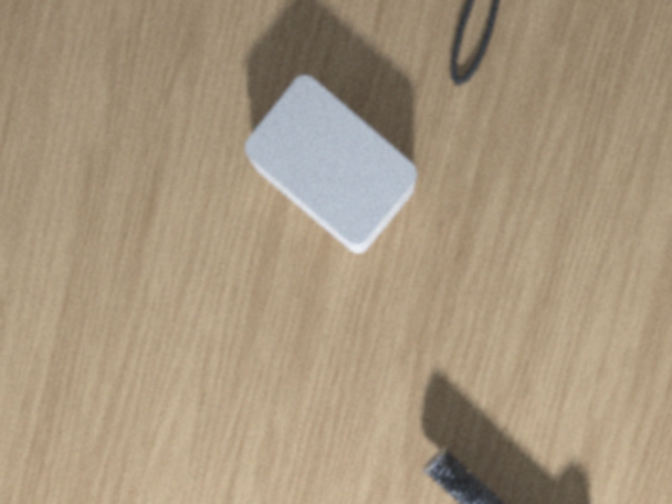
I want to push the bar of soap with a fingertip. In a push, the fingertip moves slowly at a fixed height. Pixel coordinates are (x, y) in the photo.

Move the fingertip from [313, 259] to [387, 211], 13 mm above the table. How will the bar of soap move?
It slides, and turns counterclockwise by about 35° (seen from above).
